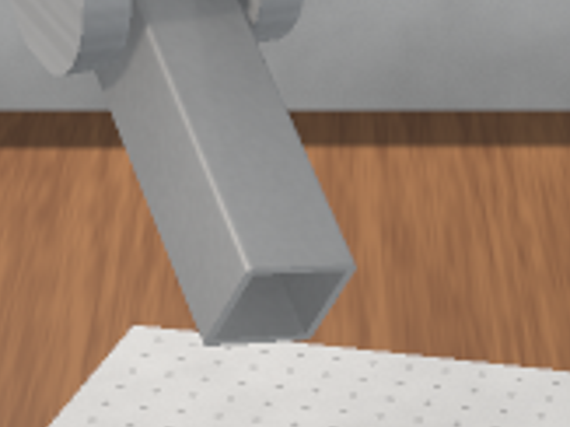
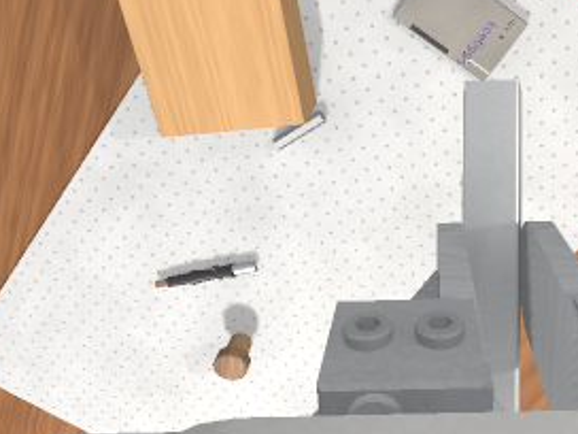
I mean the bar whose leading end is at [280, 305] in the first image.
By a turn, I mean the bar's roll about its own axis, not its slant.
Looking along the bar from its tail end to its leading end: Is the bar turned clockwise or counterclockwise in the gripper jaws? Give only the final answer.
counterclockwise

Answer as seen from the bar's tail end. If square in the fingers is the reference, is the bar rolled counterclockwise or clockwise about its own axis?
counterclockwise

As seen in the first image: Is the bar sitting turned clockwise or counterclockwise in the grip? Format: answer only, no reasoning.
clockwise

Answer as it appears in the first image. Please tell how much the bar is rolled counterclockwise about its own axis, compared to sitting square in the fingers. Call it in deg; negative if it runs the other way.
-12
